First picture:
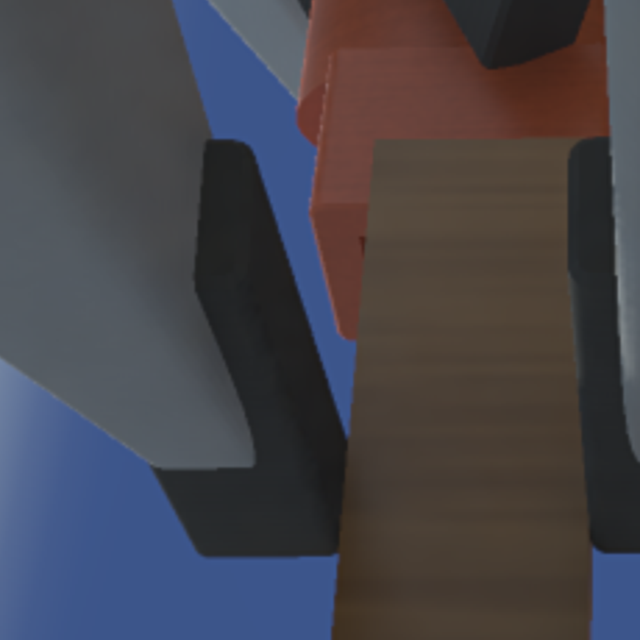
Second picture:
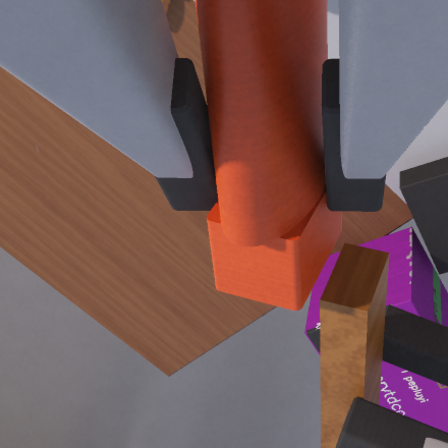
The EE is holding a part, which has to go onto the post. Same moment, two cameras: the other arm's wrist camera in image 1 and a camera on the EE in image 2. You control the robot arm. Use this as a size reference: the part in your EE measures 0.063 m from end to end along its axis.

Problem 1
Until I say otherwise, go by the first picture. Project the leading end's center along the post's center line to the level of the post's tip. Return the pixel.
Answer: (469, 300)
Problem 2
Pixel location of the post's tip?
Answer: (487, 181)
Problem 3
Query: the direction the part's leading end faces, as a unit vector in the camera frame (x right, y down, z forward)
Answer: [0.00, 0.80, -0.60]
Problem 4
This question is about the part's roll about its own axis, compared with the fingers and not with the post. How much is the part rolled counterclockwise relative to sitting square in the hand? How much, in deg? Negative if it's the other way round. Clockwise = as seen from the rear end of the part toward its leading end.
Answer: -19
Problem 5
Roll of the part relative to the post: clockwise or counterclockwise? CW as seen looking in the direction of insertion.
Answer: Clockwise
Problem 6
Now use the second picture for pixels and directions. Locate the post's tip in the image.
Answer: (355, 275)
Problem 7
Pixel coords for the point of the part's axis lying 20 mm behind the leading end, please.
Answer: (275, 168)
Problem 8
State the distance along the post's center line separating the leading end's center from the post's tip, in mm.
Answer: 2.3
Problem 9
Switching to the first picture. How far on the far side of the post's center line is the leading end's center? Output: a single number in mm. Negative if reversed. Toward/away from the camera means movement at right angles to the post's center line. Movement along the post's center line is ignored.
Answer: 13.2
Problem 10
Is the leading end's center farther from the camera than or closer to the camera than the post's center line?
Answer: Farther
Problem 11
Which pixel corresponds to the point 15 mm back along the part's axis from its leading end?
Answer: (481, 127)
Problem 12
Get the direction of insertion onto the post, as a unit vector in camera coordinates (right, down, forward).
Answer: [0.02, 0.81, -0.58]
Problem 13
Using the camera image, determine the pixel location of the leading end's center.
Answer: (470, 275)
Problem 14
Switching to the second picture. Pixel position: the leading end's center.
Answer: (281, 258)
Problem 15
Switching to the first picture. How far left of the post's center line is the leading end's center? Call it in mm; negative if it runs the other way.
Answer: 0.9
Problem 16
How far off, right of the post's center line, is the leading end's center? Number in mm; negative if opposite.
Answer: -0.9
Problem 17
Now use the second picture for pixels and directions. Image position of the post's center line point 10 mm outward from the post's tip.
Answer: (357, 234)
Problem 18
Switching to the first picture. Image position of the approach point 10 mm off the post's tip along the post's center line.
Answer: (492, 75)
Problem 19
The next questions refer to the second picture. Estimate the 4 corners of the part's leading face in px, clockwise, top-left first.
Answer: (264, 210), (343, 229), (300, 313), (213, 290)
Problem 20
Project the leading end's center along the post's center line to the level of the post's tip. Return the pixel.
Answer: (281, 268)
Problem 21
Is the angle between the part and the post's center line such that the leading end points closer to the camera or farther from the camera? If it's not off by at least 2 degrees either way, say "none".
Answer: none
